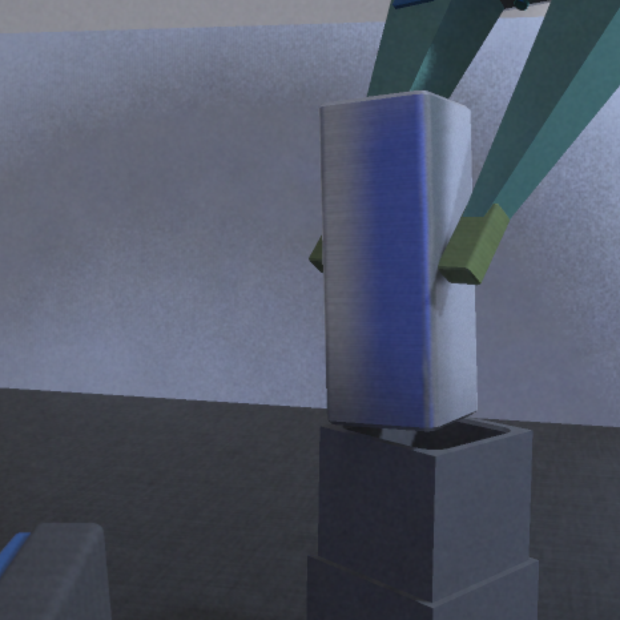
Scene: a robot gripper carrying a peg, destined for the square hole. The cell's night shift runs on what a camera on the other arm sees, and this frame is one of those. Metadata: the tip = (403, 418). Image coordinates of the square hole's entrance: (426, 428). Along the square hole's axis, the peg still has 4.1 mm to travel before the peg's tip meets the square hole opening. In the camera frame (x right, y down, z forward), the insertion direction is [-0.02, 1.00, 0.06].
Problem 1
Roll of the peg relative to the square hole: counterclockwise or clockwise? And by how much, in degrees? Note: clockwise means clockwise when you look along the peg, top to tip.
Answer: 16° counterclockwise

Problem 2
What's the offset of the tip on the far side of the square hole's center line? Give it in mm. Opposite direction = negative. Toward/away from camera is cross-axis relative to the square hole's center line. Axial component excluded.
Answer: -7.5

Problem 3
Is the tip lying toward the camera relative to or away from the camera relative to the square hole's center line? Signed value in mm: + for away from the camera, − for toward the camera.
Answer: -7.5

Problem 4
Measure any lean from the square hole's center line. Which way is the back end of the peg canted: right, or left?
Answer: It's canted left.

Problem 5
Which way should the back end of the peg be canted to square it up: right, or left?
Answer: It should be canted right.

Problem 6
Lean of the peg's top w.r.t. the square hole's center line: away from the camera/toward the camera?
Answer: away

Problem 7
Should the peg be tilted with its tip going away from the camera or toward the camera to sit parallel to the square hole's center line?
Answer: away

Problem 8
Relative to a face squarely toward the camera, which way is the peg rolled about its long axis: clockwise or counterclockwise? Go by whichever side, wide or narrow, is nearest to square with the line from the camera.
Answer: clockwise

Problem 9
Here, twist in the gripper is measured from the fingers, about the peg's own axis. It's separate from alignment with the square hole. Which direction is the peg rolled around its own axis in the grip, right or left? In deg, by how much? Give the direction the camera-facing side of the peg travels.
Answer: 16° right

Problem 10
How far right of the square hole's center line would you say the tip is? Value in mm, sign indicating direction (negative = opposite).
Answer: -6.0
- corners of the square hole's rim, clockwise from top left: (339, 426), (420, 409), (513, 430), (433, 450)
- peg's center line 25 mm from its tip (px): (401, 322)
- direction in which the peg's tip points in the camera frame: [0.03, 1.00, 0.01]
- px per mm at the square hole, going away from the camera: 0.9
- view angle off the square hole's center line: 77°
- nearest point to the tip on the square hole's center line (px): (426, 413)
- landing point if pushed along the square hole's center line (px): (403, 434)
